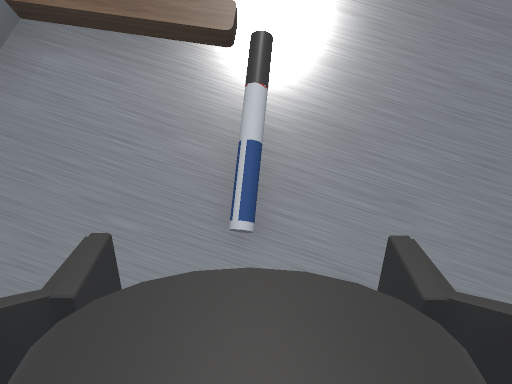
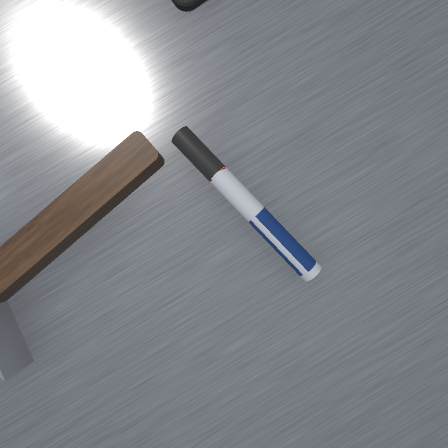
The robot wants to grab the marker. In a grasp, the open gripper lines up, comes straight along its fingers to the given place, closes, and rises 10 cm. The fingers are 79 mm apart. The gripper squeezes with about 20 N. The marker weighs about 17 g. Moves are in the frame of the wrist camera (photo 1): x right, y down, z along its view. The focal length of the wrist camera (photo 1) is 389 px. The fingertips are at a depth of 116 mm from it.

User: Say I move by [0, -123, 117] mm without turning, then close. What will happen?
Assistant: The fingers miss it, and close on air.

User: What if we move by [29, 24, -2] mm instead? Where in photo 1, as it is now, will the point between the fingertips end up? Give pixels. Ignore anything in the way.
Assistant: [347, 347]

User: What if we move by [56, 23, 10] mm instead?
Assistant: [422, 329]
